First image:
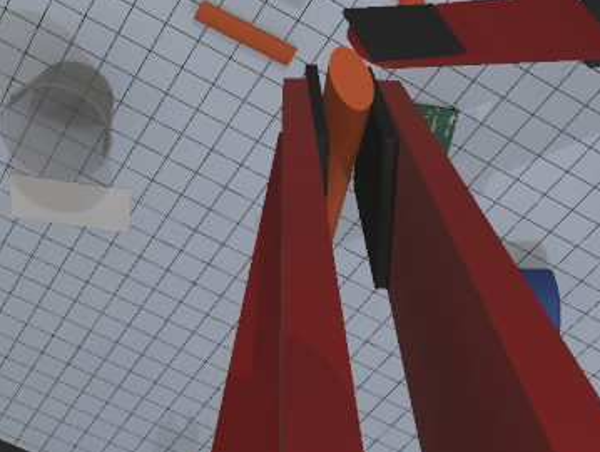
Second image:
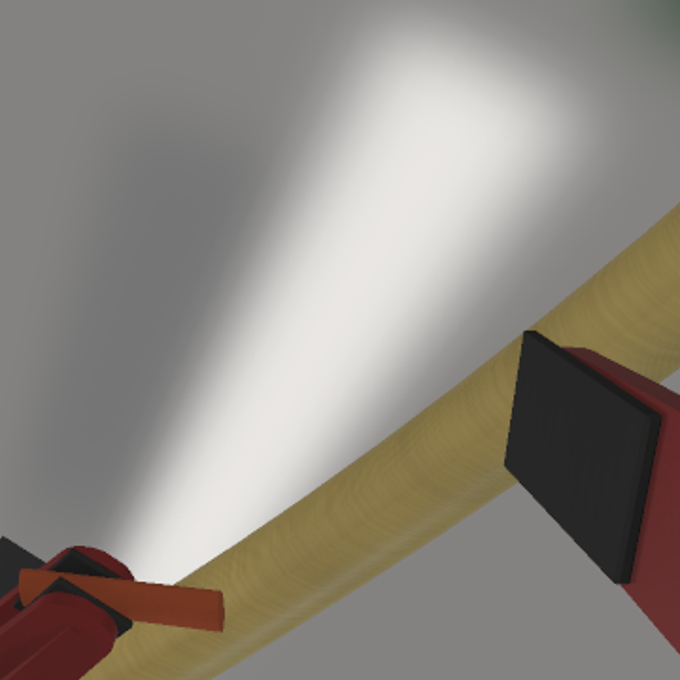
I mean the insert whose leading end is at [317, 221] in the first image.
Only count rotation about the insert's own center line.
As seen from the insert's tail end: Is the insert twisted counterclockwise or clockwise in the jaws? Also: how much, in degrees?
counterclockwise, 16°

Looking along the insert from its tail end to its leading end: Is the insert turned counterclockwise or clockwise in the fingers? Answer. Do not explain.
counterclockwise

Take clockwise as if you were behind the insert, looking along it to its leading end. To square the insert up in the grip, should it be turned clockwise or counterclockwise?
clockwise
